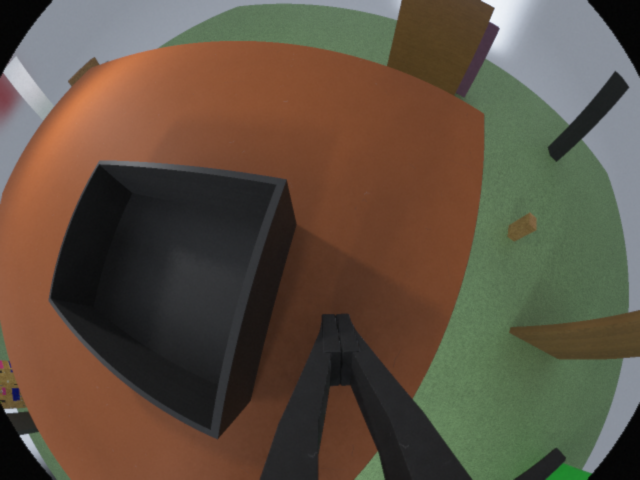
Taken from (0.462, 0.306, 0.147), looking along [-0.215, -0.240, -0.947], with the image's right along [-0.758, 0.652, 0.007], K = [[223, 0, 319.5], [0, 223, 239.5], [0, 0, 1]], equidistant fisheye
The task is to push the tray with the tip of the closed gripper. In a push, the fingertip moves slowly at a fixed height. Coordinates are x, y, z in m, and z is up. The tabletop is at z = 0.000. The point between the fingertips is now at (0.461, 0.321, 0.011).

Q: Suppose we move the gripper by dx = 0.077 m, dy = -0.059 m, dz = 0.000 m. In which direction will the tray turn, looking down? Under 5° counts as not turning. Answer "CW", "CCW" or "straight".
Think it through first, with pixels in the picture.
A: The push goes from (335, 329) to (188, 328).
In the picture, it goes mostly left.
The center of mass is at (151, 271). Projected to the push's height, it's at (158, 273).
The push's line passes below the center of mass.
Pushing left, below the center of mass, turns it clockwise.
Answer: CW
